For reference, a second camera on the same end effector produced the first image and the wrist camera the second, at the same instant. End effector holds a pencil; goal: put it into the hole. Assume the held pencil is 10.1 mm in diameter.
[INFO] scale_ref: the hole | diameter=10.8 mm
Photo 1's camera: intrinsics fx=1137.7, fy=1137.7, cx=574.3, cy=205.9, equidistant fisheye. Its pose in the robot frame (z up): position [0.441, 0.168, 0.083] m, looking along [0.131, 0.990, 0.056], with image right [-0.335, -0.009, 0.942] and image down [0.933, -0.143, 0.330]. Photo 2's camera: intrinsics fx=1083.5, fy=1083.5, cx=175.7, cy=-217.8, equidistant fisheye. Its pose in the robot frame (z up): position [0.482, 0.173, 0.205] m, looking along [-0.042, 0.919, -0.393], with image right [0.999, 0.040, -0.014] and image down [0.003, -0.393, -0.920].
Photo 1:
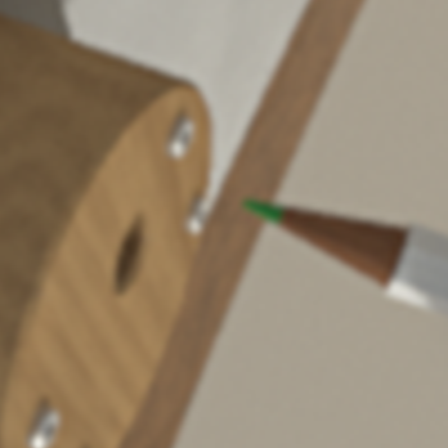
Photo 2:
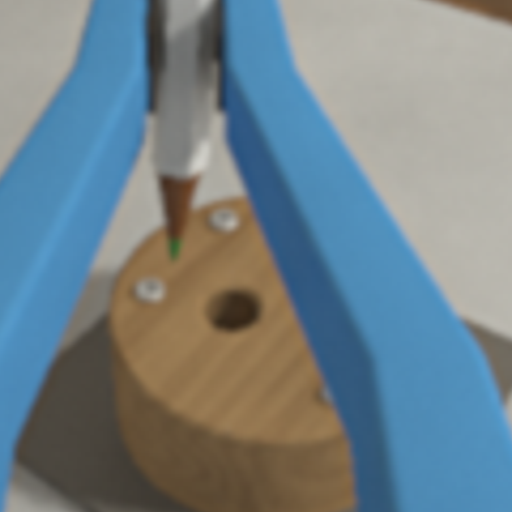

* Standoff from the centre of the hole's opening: 12.1 mm
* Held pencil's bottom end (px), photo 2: (173, 259)
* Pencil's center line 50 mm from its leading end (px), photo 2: (186, 19)
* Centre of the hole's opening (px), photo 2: (231, 307)
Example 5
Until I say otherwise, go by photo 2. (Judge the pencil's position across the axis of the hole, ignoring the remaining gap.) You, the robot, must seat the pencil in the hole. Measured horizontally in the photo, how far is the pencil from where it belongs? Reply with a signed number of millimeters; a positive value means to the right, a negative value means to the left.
-10.8 mm
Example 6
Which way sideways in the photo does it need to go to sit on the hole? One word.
right
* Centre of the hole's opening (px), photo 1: (134, 249)
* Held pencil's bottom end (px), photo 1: (242, 201)
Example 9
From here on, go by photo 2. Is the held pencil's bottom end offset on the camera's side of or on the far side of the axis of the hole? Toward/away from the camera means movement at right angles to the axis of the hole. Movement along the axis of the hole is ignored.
Far side
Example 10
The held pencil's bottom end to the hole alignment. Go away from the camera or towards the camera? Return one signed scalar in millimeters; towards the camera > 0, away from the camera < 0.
1.9
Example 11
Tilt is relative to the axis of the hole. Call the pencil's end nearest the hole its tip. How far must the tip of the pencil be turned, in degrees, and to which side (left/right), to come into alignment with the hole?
3 degrees, right
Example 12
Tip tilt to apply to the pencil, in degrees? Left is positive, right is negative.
-3°
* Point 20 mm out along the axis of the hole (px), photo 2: (233, 238)
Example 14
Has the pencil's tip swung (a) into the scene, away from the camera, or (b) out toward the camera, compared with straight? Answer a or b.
b
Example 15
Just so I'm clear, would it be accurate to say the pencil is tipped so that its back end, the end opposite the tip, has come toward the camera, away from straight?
No
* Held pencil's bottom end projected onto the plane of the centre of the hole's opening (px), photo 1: (160, 171)
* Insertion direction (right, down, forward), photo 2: [0.01, 0.92, 0.39]
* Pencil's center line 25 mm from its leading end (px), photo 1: (420, 265)
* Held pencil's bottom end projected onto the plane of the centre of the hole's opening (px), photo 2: (174, 300)
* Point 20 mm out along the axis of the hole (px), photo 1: (271, 301)
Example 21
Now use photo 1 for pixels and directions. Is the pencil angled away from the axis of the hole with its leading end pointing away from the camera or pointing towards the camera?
Towards
